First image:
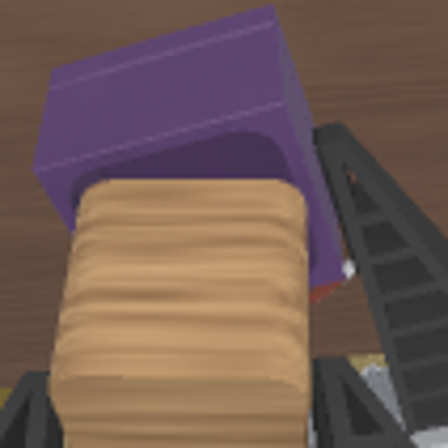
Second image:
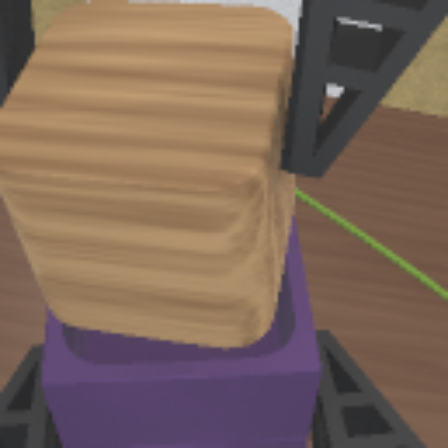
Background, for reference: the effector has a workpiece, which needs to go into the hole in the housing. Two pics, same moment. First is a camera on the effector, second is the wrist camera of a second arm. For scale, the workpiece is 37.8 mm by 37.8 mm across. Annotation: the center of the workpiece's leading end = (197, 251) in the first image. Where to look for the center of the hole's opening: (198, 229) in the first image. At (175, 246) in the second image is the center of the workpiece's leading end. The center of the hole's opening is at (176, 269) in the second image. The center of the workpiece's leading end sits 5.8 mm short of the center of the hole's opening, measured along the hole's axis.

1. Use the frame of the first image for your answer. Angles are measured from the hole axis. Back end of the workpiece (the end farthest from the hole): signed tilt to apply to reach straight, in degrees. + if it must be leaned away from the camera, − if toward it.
-5°
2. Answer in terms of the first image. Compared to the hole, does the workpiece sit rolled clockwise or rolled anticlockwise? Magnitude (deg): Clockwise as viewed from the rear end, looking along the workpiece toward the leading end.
15° clockwise
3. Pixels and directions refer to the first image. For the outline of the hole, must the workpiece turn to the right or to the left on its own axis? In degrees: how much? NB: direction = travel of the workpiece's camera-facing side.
15° left
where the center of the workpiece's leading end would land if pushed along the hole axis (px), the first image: (197, 228)
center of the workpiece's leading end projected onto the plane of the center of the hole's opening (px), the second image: (176, 267)
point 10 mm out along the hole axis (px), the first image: (198, 270)
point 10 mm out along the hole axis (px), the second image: (174, 230)
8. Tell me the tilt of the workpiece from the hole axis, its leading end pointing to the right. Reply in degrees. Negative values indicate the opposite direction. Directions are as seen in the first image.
3
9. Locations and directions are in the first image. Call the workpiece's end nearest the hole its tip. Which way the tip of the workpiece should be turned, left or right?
It should be turned to the left.
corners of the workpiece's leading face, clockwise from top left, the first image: (78, 180), (303, 178), (300, 312), (109, 311)
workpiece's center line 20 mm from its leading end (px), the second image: (159, 164)
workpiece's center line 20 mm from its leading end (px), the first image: (190, 347)
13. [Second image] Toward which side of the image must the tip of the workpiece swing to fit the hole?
Left
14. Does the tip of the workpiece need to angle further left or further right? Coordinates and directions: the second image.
Further left
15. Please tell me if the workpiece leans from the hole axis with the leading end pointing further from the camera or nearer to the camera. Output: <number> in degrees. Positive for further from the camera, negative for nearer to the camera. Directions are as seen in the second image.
3
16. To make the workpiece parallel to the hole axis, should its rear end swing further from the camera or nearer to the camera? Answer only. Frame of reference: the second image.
further
